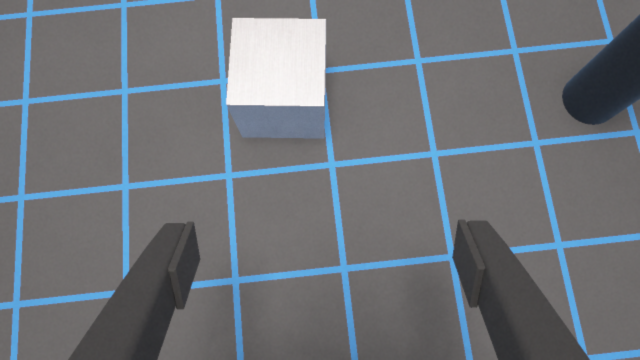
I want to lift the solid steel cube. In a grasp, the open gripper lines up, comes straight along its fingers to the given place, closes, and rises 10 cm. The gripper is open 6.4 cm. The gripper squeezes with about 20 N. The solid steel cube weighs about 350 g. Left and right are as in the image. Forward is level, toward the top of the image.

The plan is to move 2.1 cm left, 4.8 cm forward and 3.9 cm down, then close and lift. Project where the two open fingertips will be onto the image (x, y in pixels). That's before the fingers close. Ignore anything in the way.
(174, 118) and (356, 117)

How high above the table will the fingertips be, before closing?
3.9 cm

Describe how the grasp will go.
The fingers miss it, and close on air.

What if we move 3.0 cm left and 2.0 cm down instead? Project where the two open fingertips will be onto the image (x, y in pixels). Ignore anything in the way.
(112, 249) and (334, 247)

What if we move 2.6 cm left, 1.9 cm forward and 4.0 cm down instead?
(154, 201) and (343, 199)
